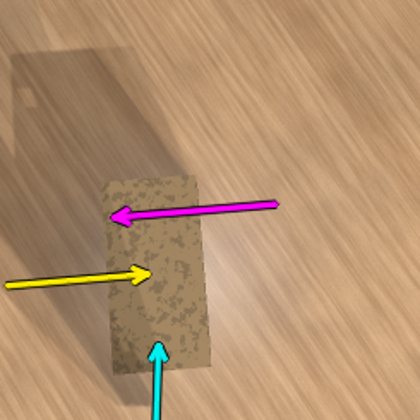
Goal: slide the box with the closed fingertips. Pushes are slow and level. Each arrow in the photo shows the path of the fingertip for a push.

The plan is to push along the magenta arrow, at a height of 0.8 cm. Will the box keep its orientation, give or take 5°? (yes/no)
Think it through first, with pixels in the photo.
The push goes from (275, 204) to (114, 217).
In the photo, it goes mostly left.
The center of mass is at (159, 273).
The push's line passes above the center of mass.
Pushing left, above the center of mass, turns it counterclockwise.
Answer: no
